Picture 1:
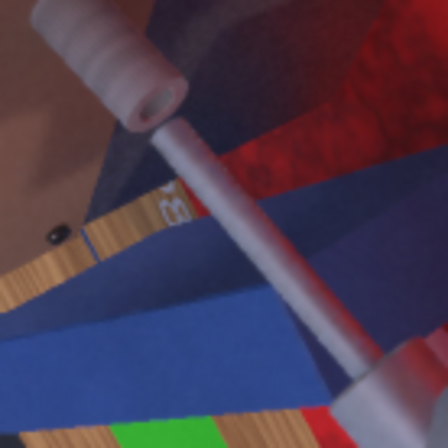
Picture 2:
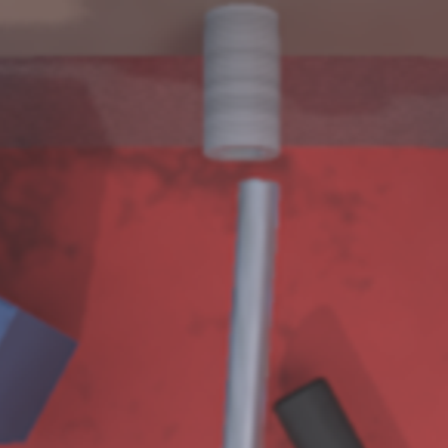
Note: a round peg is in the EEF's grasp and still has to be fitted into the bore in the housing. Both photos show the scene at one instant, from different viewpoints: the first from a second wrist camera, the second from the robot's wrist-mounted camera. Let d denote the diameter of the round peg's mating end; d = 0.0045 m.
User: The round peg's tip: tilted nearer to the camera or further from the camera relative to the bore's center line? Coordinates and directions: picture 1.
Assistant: Nearer
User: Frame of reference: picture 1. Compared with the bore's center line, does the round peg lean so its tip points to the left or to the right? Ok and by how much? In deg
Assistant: 2 degrees right
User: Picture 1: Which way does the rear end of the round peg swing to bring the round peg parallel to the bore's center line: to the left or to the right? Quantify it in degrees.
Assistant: 2 degrees right
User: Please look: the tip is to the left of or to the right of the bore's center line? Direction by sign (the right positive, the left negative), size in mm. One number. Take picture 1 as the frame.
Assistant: -1.1
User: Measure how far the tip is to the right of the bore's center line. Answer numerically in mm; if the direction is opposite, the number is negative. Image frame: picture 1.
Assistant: -1.1
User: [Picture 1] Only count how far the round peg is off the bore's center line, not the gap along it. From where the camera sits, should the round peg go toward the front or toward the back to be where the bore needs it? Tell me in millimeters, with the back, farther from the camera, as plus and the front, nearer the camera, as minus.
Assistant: +3.2 mm
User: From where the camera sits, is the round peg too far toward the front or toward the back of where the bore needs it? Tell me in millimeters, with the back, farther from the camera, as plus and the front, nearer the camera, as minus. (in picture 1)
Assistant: -3.2 mm
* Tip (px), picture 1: (166, 129)
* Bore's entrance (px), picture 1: (157, 105)
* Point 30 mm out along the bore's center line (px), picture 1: (333, 293)
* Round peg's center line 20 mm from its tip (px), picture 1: (281, 264)
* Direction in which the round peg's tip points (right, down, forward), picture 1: [-0.65, -0.76, 0.01]
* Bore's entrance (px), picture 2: (242, 153)
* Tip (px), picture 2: (259, 183)
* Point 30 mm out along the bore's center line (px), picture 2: (242, 416)
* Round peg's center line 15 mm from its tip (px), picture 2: (251, 316)
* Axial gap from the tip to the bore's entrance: 4.1 mm
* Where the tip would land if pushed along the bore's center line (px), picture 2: (259, 147)
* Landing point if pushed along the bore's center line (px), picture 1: (142, 103)
